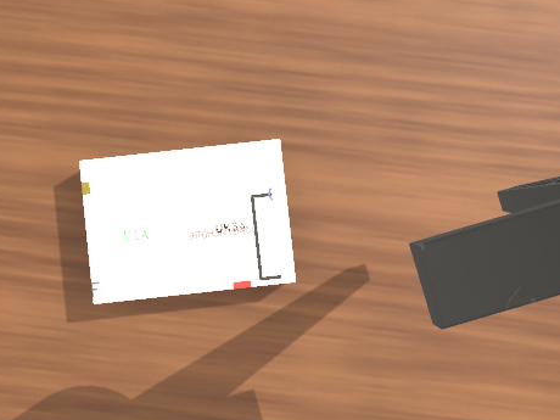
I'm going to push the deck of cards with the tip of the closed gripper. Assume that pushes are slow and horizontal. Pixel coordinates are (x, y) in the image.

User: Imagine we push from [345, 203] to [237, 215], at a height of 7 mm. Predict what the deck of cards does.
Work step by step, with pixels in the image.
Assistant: In the image, it goes mostly left.
The center of mass is at [189, 221].
The push's line passes through the center of mass.
Pushing left, through the center of mass, slides it with almost no turn.
Answer: It slides along with almost no turn.
